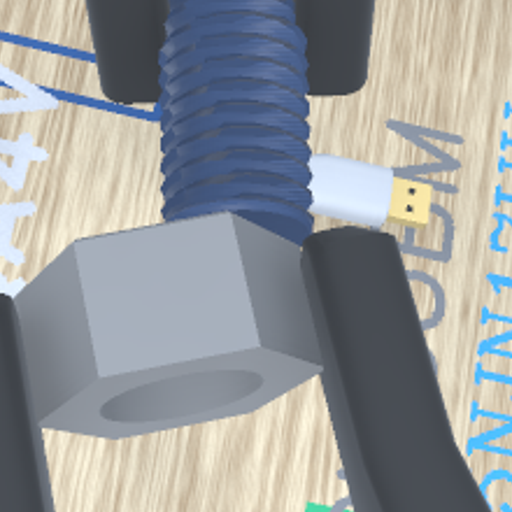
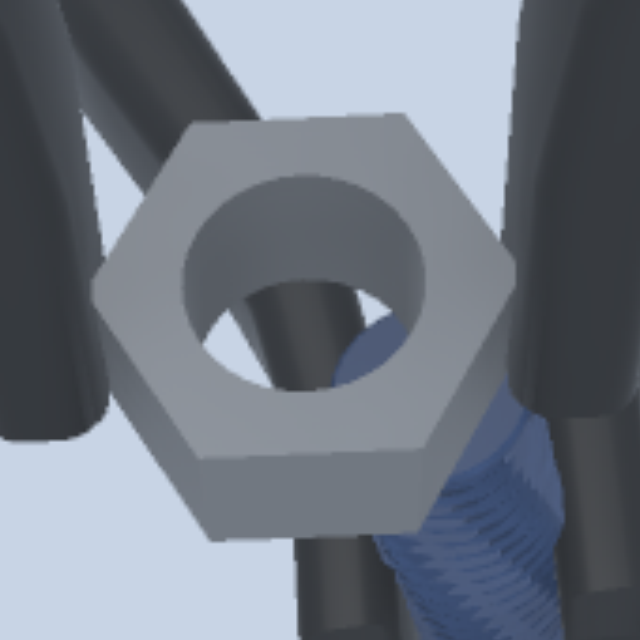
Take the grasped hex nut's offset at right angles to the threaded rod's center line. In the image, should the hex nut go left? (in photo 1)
No
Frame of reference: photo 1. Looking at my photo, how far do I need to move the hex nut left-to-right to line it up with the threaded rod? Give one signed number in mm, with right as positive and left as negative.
+6.3 mm
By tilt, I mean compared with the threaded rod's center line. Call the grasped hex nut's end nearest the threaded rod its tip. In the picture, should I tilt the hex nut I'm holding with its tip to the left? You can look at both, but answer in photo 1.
No
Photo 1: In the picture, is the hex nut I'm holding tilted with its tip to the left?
Yes
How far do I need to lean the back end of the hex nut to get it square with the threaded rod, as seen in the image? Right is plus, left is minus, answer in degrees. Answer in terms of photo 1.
-10°
